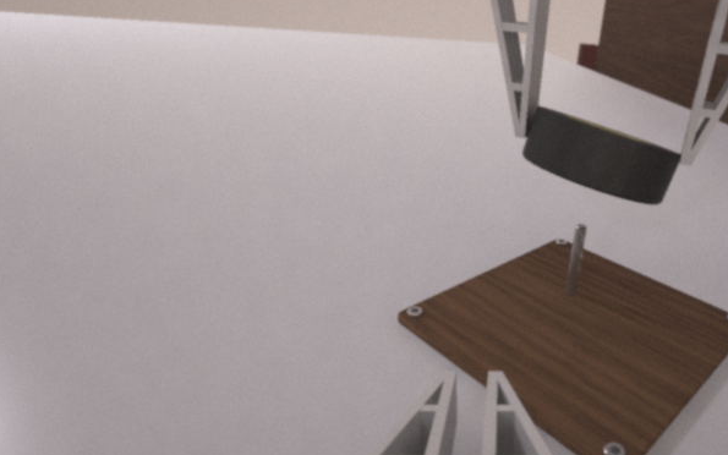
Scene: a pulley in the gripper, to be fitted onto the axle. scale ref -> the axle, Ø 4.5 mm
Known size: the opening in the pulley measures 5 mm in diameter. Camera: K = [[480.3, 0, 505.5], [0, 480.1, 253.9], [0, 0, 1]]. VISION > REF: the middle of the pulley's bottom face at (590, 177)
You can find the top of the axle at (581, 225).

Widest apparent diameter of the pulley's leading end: 148 px
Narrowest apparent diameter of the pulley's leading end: 18 px
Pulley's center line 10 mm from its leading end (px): (600, 152)
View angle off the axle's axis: 66 degrees
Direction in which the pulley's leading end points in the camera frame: [-0.30, 0.90, 0.32]
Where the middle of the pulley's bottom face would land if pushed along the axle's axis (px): (583, 222)
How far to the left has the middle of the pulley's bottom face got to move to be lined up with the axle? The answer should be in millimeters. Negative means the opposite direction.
0.4
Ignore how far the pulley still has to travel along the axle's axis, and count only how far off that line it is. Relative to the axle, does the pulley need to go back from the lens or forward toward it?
Forward toward the lens, 3.4 mm.
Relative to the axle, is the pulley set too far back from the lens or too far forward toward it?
Too far back from the lens, 3.4 mm.
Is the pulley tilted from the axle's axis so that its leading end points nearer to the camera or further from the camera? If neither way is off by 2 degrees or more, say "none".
Nearer
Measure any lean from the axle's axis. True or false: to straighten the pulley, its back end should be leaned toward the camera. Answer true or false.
true
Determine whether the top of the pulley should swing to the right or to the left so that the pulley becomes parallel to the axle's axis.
Left
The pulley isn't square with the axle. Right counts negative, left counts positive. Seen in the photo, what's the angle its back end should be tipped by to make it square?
11°
